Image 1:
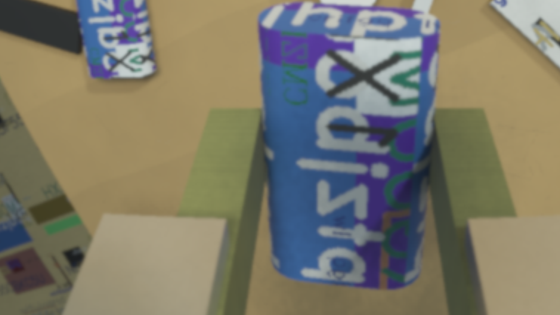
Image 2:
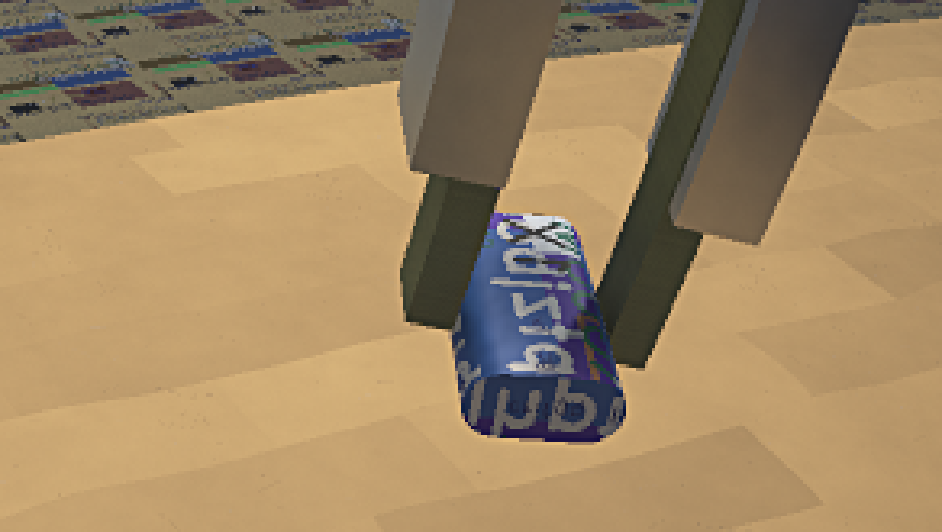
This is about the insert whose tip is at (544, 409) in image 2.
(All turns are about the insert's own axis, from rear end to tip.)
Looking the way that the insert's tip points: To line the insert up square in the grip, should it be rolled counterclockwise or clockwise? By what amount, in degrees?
9° counterclockwise
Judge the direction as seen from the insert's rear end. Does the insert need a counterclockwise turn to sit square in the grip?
yes
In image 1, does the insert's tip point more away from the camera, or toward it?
away
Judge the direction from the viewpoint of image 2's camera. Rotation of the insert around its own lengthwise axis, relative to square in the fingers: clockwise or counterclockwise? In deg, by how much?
9° counterclockwise
